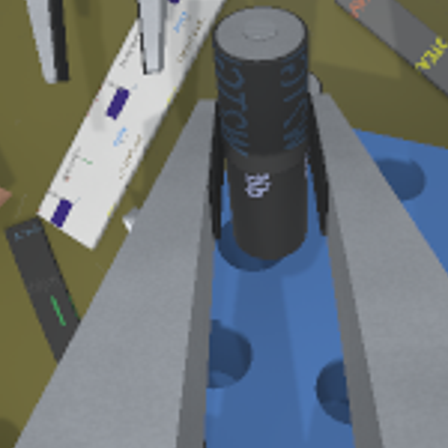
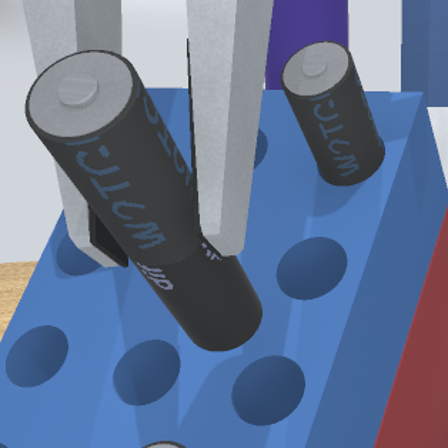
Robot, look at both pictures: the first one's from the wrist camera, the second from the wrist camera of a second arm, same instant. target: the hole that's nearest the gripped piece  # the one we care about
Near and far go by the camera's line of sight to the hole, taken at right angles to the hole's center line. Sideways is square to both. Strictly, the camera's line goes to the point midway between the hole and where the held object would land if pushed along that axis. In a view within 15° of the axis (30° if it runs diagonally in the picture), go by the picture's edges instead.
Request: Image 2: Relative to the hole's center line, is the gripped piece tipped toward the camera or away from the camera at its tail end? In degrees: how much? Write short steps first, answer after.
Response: Leading end at (224, 317)
50 mm back along its center line: (134, 177)
If it were straight, that would be at (110, 175)
The difference has a component of 14.7 px toward the camera
At about 3.39 px/mm, that's 14.7 / 3.39 = 4.3 mm
Its tail end leans asin(4.3 / 50) = 5° that way, so its leading end points away from the camera
So: toward, 5°
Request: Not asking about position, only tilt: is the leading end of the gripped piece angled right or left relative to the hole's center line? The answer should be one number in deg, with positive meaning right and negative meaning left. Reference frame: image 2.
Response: -4
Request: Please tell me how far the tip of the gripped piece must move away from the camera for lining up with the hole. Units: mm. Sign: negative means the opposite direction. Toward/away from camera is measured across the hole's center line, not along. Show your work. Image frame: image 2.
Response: Image 2: leading end at (224, 317), hole at (267, 390)
Image 1: leading end at (270, 230), hole at (252, 242)
Let g be the gap along the axis, d the offset away from image 2's camera, and s the offset to the right in image 2
s ≈ 3.3 mm
In image 2 it looks 21.4 mm out along the axis: 0.61 g + 0.79 d - 0.01 s = 21.4
In image 1 it looks 3.8 mm out along the axis: 0.57 g - 0.6 d - 0.56 s = 3.8
Solving: g = 21.2 mm, d = 10.7 mm
So: -10.7
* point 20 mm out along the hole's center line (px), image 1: (256, 204)
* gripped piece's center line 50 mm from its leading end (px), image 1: (263, 101)
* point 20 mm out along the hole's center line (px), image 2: (236, 352)
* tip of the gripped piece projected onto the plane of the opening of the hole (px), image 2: (257, 359)
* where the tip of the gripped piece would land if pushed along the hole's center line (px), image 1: (264, 269)
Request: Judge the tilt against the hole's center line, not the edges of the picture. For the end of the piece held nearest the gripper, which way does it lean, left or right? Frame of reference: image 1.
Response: left
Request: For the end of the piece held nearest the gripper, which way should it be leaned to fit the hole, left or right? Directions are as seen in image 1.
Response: right
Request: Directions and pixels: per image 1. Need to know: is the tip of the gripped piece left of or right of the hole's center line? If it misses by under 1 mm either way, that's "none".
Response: right
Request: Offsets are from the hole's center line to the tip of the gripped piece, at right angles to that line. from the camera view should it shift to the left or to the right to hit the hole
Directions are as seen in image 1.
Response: to the left
